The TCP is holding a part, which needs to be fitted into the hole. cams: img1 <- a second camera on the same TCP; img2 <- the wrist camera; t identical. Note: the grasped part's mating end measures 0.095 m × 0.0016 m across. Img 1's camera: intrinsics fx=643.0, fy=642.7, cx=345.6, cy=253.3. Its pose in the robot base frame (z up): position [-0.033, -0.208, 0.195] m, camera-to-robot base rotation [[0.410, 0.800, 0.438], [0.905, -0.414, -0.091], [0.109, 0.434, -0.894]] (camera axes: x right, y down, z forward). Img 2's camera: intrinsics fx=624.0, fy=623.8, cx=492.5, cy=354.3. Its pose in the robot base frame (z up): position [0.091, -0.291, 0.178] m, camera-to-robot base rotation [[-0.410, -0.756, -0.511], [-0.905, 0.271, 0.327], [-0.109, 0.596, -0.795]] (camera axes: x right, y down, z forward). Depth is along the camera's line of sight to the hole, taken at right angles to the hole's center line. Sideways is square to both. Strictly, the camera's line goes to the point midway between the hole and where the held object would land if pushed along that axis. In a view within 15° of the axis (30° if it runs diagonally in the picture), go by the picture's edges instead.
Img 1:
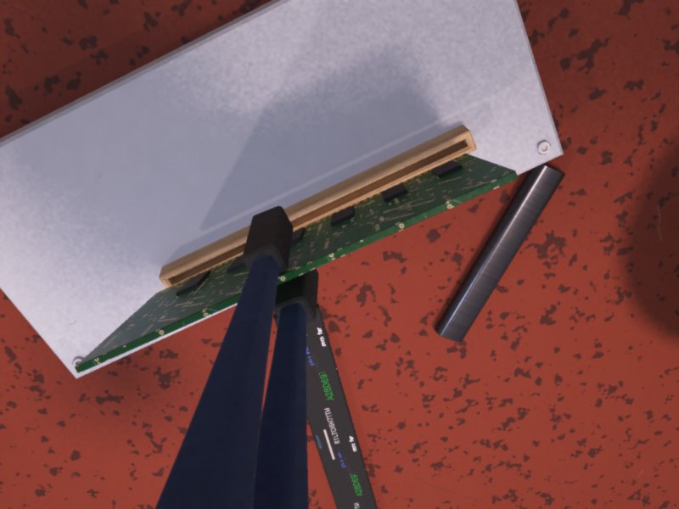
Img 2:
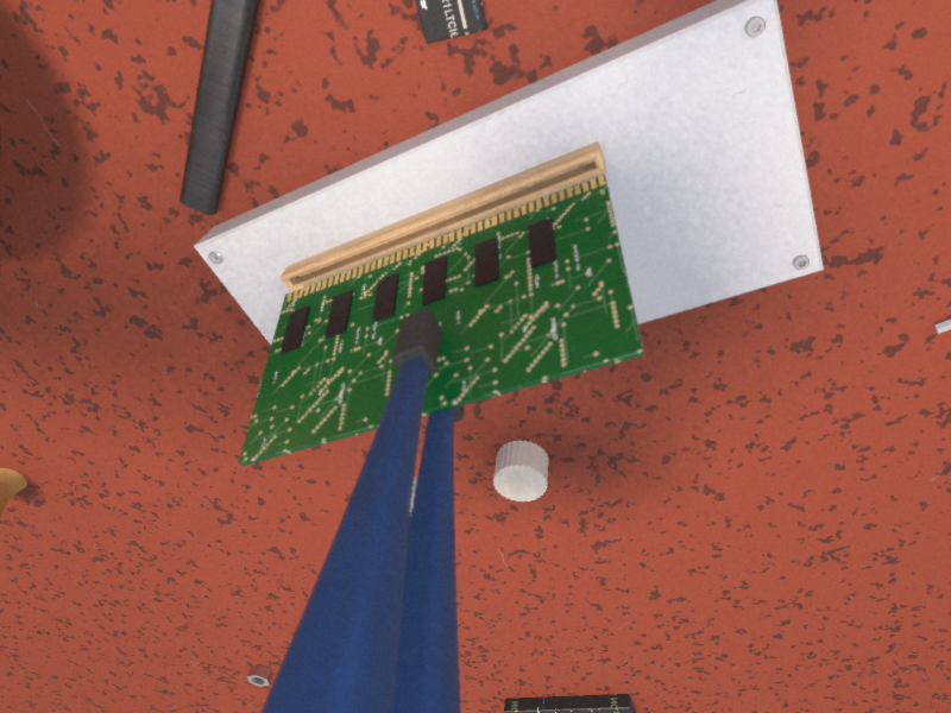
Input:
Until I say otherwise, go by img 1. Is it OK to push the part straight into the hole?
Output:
No. Tilt the part's rear end 5 deg to the right and 14 deg away from the viewer, pivoting on its leading end. Move the part 2.4 mm to the right. Then slide it straight in.

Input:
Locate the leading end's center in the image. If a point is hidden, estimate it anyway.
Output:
(308, 227)

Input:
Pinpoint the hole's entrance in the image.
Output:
(314, 214)

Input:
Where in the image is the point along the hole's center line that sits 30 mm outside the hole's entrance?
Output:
(322, 260)

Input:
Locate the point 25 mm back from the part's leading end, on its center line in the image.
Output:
(300, 245)

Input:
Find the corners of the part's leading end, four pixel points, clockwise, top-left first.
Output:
(164, 289), (457, 156), (459, 162), (166, 294)

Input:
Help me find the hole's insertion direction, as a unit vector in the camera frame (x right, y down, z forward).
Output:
[-0.11, -0.43, 0.89]

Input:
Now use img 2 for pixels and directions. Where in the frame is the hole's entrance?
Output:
(428, 229)

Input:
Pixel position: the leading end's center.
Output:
(432, 241)

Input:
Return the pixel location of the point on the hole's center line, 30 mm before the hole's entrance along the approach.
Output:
(404, 284)

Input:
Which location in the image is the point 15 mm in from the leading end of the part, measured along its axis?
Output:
(429, 280)

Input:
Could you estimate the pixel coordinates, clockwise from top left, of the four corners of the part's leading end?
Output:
(292, 291), (594, 177), (596, 182), (295, 294)

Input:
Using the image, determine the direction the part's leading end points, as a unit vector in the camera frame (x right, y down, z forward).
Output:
[-0.01, -0.77, 0.64]

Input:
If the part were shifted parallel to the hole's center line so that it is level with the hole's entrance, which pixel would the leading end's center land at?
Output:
(437, 228)

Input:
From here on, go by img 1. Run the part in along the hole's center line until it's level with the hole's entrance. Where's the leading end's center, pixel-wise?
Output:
(306, 216)

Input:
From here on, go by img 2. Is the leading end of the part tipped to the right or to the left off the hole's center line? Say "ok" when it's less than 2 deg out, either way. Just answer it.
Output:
left

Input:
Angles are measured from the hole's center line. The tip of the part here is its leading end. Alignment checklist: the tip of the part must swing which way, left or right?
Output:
right

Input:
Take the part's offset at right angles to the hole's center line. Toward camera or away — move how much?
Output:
1.4 mm away from the camera.
